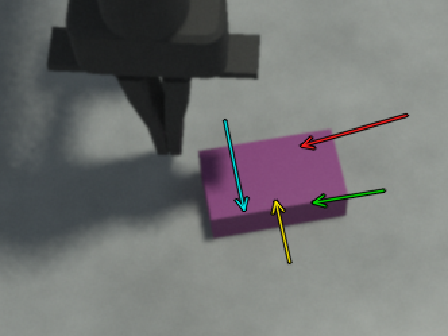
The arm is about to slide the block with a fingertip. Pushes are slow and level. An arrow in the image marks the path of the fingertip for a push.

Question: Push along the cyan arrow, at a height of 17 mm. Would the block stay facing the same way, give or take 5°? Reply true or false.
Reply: false
